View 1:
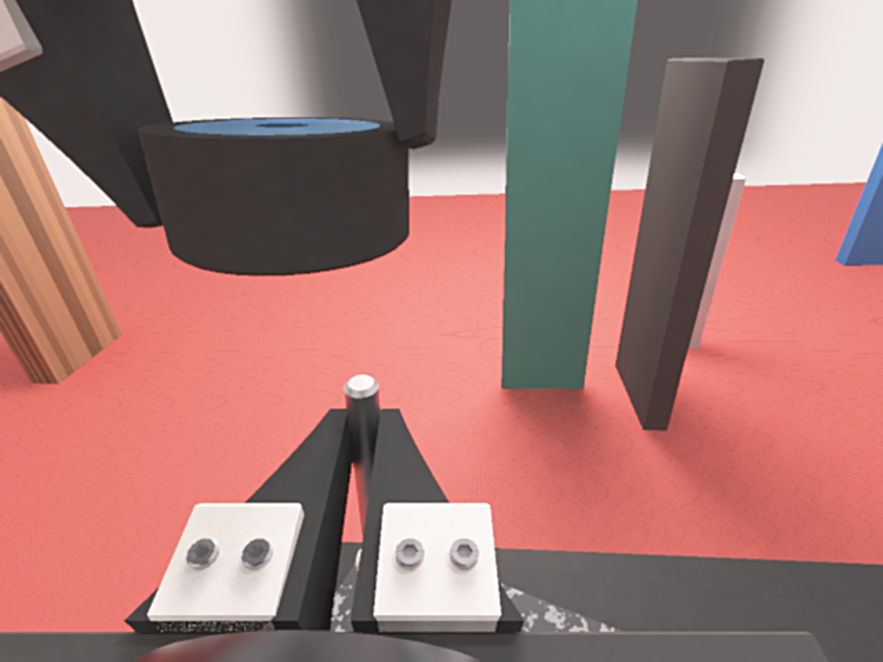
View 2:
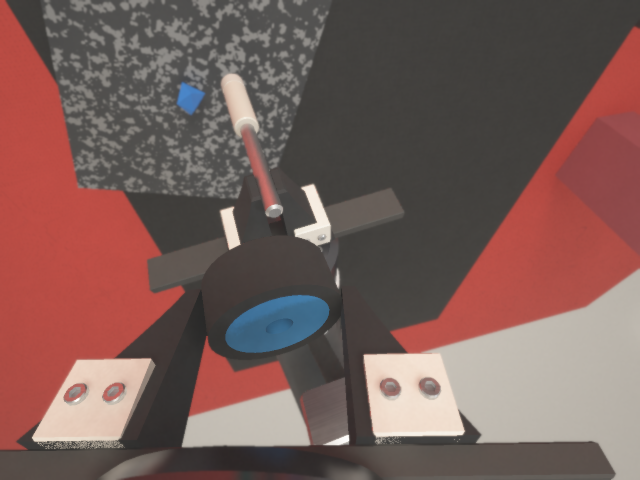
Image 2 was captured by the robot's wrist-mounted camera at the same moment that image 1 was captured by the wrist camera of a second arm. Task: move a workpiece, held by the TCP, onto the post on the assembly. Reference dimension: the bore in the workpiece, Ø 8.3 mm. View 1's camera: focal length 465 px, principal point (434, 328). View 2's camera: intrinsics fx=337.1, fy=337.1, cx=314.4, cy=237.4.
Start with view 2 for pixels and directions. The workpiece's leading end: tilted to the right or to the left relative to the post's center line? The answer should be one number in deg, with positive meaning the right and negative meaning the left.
-1

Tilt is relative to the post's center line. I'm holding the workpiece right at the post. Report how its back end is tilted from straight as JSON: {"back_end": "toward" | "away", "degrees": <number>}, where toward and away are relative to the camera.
{"back_end": "toward", "degrees": 3}

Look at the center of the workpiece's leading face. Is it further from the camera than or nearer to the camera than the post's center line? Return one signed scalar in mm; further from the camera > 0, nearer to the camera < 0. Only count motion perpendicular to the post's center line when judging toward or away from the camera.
-4.1

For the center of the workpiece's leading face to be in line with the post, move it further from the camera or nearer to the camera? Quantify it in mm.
Further, 4.1 mm
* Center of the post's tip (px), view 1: (360, 382)
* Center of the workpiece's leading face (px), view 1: (297, 236)
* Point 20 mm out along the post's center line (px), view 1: (351, 293)
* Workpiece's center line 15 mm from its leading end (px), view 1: (285, 146)
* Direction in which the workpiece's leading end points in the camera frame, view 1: [-0.01, 0.88, 0.47]
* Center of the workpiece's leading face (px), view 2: (265, 276)
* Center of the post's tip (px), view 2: (275, 213)
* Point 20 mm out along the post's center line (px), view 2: (288, 253)
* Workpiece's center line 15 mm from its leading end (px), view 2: (276, 317)
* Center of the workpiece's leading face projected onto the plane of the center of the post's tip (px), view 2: (248, 213)
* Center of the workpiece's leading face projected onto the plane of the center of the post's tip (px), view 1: (317, 370)
